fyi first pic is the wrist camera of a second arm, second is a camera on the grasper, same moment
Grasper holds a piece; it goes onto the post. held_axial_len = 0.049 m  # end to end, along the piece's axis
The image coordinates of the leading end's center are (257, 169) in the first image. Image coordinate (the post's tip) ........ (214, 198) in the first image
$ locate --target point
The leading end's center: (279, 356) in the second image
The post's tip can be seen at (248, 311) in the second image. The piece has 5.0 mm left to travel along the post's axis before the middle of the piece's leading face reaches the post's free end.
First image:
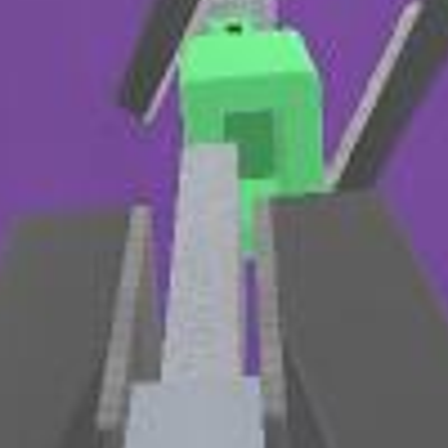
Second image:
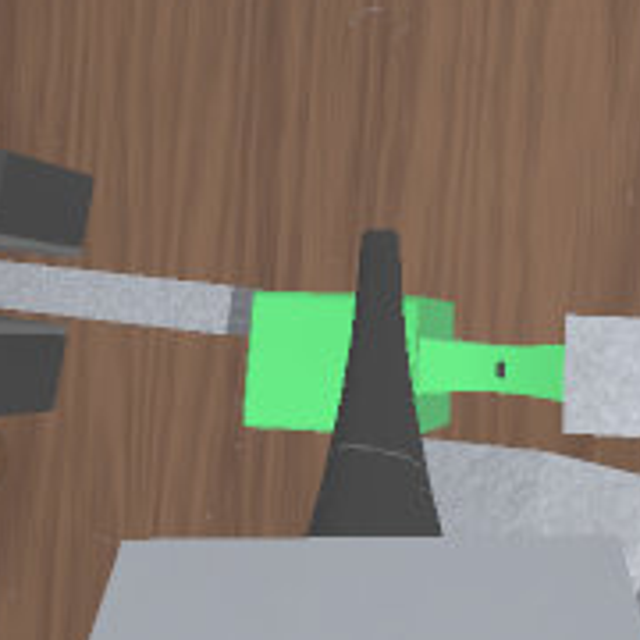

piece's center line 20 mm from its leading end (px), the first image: (243, 116)
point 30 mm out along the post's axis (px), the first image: (216, 115)
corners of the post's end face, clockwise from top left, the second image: (232, 286), (269, 291), (263, 335), (225, 334)
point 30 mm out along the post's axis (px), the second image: (496, 340)
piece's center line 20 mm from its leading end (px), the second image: (448, 364)
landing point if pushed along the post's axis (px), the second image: (239, 351)
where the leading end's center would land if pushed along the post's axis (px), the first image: (258, 185)
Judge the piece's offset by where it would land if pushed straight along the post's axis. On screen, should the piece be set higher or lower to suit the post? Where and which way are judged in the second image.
higher
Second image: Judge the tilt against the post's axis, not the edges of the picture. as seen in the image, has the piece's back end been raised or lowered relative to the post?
it's been raised.
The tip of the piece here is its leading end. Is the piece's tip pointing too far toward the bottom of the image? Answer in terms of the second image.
Yes
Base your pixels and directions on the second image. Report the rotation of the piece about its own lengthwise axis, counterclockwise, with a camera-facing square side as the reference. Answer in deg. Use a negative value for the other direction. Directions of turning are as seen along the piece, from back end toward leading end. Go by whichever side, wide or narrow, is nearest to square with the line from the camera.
2
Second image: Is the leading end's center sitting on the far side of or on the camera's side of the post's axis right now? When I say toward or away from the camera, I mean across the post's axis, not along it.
camera's side
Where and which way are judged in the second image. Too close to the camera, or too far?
Too close.
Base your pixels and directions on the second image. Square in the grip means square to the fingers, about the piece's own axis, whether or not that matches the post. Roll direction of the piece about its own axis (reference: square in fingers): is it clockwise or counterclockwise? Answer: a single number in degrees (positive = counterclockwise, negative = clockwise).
-30
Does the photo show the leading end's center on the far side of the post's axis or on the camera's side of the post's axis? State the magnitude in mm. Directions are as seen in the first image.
1 mm to the camera's side
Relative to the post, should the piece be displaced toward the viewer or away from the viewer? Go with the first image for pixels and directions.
Away from the viewer
